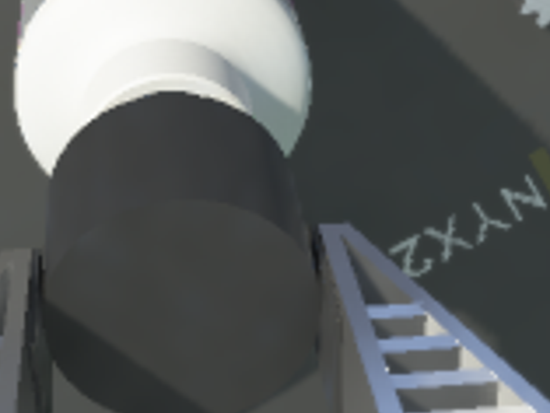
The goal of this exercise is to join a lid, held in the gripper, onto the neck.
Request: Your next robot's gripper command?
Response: It's lined up and straight, so guide it straight on.
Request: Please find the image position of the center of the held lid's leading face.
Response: [170, 203]
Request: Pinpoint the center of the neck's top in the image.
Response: [169, 156]
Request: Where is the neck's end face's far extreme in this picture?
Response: [176, 228]
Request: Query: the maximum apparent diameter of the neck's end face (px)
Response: 172 px
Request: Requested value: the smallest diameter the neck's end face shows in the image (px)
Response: 150 px
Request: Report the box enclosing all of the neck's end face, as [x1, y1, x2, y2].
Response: [83, 78, 255, 229]
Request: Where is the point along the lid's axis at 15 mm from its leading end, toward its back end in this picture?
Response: [178, 279]
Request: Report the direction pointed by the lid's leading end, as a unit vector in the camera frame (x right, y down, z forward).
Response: [-0.03, -0.59, 0.80]
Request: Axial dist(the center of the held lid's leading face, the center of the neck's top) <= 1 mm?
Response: No
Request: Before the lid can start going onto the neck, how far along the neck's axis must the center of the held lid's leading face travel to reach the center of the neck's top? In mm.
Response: 9.8 mm
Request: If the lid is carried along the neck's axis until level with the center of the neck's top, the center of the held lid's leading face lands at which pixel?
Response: [166, 159]
